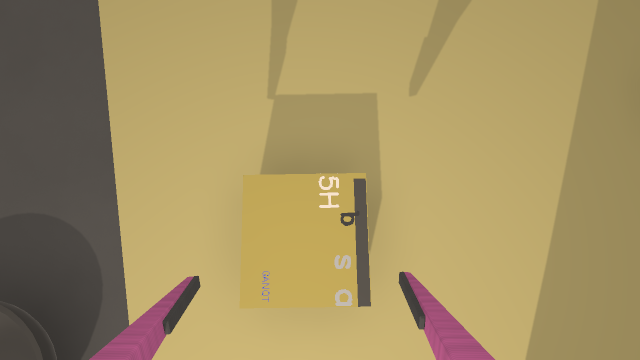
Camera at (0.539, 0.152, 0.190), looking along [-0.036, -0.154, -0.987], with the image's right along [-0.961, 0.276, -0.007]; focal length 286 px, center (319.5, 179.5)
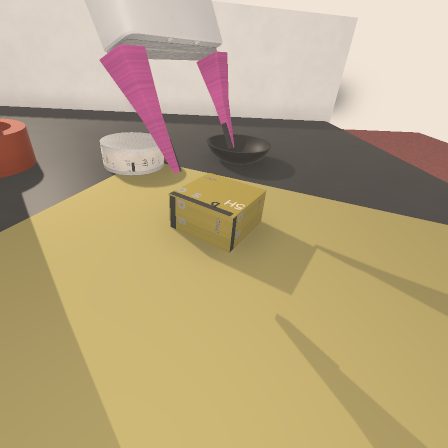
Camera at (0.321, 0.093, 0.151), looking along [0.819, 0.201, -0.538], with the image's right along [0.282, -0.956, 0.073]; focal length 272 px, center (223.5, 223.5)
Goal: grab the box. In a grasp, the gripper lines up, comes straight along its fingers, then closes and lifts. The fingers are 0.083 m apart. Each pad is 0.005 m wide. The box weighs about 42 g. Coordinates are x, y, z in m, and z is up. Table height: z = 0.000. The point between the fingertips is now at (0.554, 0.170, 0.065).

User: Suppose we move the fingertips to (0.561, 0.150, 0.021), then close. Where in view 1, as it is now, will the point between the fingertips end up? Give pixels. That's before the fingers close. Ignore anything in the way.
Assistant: (283, 232)

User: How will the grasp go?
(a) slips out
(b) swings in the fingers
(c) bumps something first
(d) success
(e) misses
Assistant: c
